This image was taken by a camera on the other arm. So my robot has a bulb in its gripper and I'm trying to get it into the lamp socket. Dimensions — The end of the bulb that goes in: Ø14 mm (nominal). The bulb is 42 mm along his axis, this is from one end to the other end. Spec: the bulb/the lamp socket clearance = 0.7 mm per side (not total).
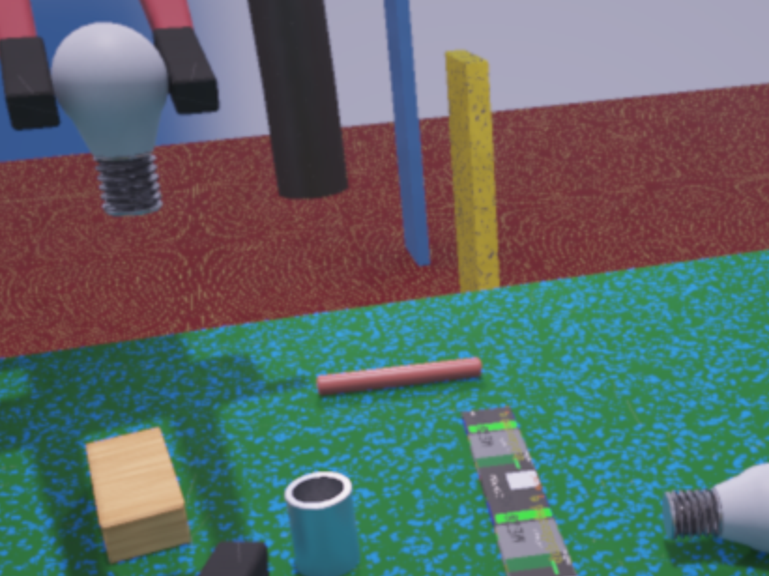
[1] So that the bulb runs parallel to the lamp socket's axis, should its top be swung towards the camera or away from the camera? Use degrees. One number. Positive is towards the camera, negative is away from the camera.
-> 0
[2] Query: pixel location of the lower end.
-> (133, 209)
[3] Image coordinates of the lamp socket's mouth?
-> (318, 489)
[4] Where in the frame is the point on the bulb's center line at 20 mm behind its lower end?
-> (118, 124)
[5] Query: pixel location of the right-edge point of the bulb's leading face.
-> (162, 206)
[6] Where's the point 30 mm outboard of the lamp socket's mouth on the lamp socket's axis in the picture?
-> (304, 394)
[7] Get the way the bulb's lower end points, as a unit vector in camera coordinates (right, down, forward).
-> [0.03, 0.91, 0.41]
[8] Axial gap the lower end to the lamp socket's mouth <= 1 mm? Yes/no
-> no
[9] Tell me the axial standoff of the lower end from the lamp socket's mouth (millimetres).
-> 85.1
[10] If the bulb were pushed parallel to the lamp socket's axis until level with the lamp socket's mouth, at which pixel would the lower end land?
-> (196, 510)
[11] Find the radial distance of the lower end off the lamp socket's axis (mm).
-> 33.5
